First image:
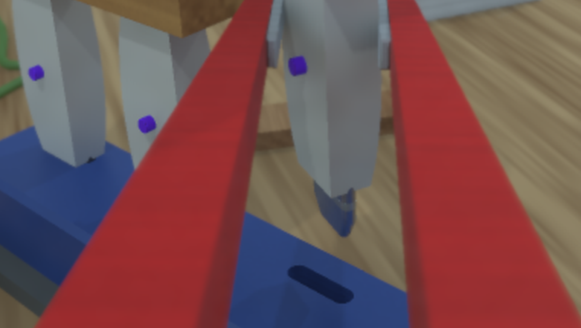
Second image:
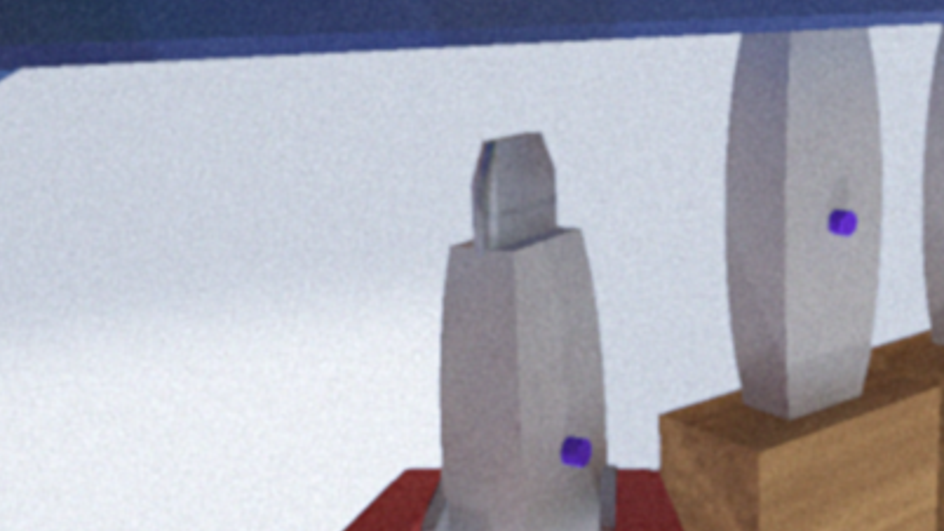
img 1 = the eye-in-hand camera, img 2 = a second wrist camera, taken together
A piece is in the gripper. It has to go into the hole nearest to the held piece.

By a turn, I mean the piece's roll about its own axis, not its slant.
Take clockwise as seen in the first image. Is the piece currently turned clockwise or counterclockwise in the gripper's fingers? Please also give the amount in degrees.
counterclockwise, 27.8°
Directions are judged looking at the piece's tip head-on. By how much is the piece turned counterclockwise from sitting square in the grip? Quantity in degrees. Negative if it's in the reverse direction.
-27.8
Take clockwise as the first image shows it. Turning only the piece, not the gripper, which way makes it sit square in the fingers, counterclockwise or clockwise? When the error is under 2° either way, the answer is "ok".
clockwise
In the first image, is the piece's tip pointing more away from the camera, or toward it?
away
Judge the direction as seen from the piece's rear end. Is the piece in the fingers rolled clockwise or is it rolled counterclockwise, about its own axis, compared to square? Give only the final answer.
counterclockwise
